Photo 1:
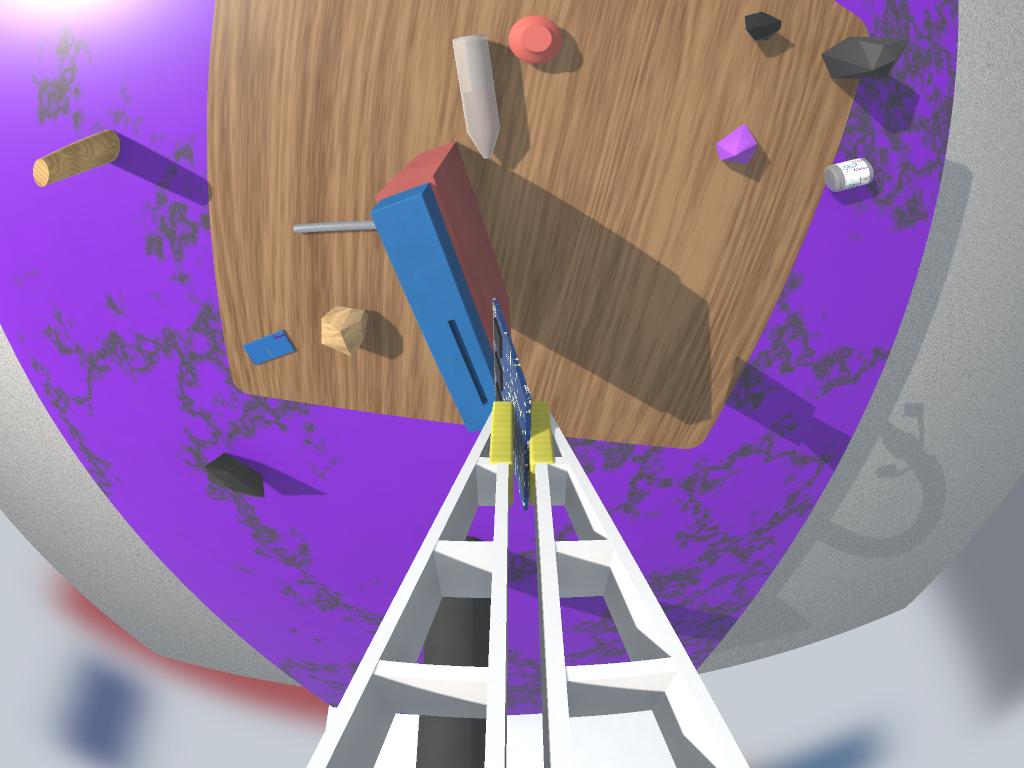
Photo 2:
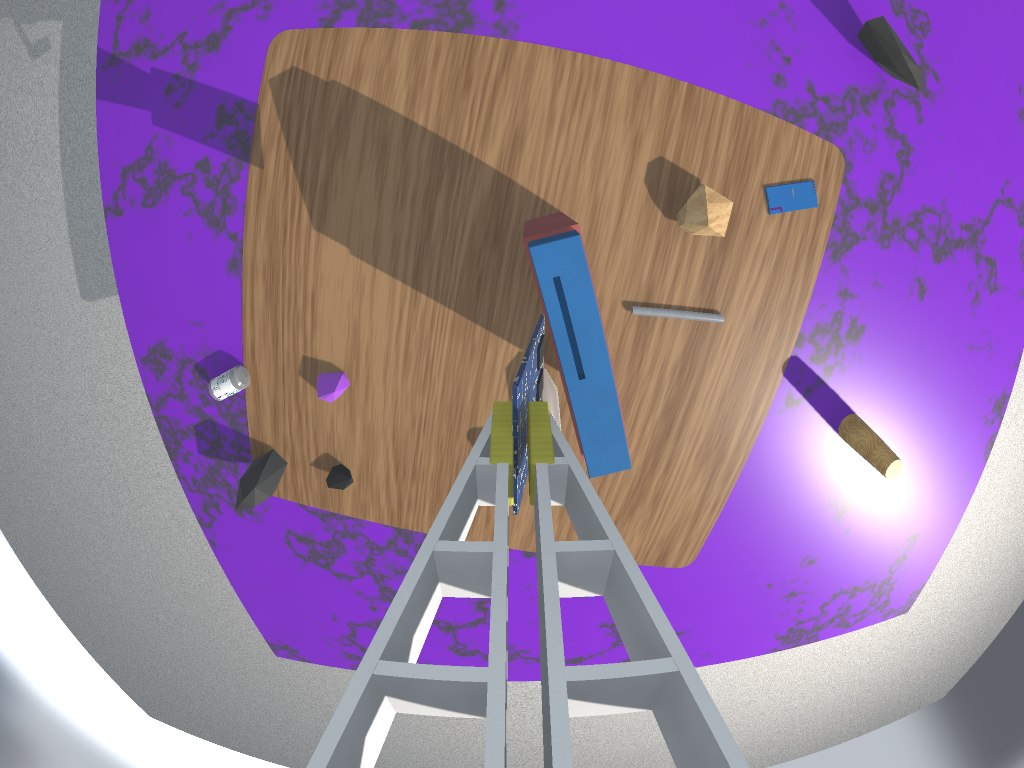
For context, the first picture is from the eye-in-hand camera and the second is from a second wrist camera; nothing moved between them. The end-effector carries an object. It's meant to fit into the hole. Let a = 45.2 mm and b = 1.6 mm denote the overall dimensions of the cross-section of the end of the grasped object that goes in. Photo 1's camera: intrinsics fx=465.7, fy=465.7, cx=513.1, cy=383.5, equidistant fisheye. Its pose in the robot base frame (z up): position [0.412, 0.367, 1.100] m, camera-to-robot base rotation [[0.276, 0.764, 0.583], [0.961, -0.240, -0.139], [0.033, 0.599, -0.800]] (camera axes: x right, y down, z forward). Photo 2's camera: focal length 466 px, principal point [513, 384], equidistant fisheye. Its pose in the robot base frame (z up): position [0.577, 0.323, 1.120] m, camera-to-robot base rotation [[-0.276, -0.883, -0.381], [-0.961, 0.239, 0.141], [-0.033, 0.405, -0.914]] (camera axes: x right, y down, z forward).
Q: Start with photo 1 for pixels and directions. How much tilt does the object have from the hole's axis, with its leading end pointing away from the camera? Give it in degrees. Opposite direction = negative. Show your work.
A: Leading end at [495, 348]
50 mm back along its center line: [517, 428]
If it were straight, that would be at [496, 433]
The difference has a component of 5.4 px nearer to the camera
At about 2.34 px/mm, that's 5.4 / 2.34 = 2.3 mm
Its back end leans asin(2.3 / 50) = 3° that way, so its leading end points further from the camera
=> 3
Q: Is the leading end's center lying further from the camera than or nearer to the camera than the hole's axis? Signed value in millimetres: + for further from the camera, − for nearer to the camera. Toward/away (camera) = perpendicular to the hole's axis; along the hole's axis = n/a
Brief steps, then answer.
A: Photo 1: leading end at [495, 348], hole at [469, 365]
Photo 2: leading end at [541, 366], hole at [569, 329]
Let g be the gap along the axis, d the offset away from photo 1's camera, and s the offset to the right in photo 1
s ≈ 10.6 mm
In photo 1 it looks -7.4 mm out along the axis: 0.57 g + 0.82 d - 0.04 s = -7.4
In photo 2 it looks 11.4 mm out along the axis: 0.31 g - 0.89 d - 0.34 s = 11.4
Solving: g = 8.0 mm, d = -14.1 mm
=> -14.1
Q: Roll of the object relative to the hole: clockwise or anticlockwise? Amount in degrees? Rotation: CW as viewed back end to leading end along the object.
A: 16° clockwise
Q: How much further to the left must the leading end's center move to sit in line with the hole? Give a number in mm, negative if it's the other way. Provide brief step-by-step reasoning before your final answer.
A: Leading end at [495, 348], hole at [469, 365]
Gap along the axis ≈ 8.2 mm
Pushed straight in, it lands at [495, 338]
Its miss has a component of 25.0 px to the right
Scale that way ≈ 2.36 px/mm
Offset = 25.0 / 2.36 = 10.6 mm
=> 10.6
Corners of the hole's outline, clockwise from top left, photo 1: [447, 321], [454, 319], [489, 404], [483, 405]
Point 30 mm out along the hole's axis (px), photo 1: [466, 409]
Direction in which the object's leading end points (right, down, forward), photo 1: [-0.17, -0.56, 0.81]
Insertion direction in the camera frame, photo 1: [-0.03, -0.60, 0.80]
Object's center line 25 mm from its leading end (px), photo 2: [533, 393]
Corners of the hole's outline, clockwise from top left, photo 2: [552, 277], [559, 275], [585, 378], [579, 380]
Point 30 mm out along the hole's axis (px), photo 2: [576, 354]
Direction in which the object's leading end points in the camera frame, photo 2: [0.17, -0.43, 0.89]
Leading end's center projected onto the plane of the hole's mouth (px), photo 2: [541, 359]
